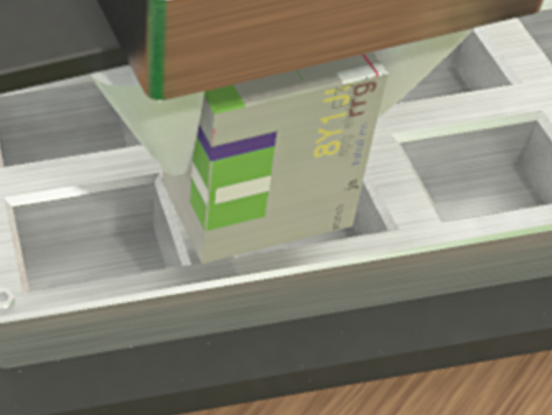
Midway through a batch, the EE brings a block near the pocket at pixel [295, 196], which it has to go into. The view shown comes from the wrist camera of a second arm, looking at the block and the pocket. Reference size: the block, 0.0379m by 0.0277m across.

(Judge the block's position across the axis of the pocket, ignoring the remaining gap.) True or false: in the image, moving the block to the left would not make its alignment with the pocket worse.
False

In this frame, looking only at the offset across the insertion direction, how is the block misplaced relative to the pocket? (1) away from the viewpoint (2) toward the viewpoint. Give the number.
2

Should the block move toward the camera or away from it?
away

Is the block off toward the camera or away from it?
toward

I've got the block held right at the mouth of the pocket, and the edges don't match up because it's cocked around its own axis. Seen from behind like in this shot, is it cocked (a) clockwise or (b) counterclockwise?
b
